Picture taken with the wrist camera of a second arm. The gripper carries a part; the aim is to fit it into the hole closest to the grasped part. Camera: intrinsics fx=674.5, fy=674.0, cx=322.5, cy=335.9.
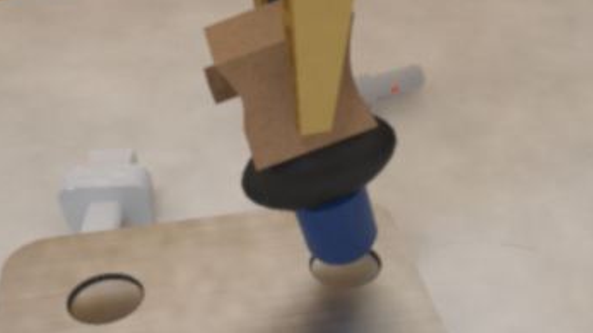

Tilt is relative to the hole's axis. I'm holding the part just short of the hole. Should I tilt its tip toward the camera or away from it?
Toward the camera.

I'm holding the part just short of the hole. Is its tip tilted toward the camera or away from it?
Away from the camera.

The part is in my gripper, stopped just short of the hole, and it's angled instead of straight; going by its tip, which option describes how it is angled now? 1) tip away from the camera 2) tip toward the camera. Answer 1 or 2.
1

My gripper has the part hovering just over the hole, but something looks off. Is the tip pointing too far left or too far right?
Too far right.

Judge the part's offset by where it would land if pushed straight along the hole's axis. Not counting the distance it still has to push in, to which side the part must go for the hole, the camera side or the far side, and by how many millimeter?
To the far side, 4.8 mm.

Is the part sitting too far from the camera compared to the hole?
No
